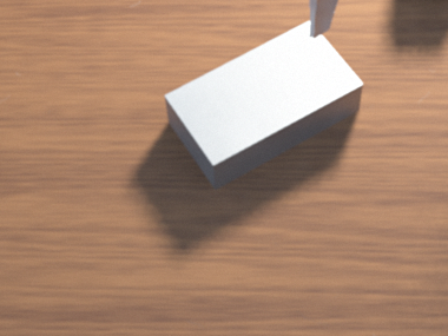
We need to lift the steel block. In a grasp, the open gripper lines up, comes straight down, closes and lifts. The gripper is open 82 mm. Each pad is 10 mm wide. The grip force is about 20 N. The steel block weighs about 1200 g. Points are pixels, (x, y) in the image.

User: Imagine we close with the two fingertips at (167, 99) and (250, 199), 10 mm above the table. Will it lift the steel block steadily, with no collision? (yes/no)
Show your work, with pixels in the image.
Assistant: Way in: clear.
The fingers overlap it by 18 mm from their tips.
Width at the pads: 53 mm
Once gripped, the pads press on it head-on.
Weight: about 1200 g
Center of mass: (263, 103), 42 mm horizontally from the middle of where it's gripped
That's more twist than the pads can resist.
Answer: no
